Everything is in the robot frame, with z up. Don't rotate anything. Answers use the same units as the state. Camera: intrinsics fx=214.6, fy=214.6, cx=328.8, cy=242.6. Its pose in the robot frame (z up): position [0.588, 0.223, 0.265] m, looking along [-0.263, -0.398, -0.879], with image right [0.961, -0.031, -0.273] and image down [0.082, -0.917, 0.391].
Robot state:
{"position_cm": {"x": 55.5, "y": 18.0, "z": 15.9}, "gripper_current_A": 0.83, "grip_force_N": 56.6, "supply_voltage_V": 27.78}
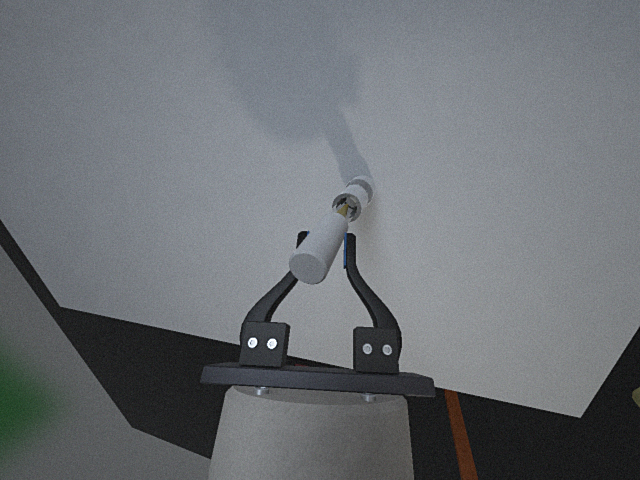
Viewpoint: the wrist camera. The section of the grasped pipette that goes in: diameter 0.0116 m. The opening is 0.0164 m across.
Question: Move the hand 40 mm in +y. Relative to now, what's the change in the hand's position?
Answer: {"x": 0.0, "y": 4.0, "z": 0.0}
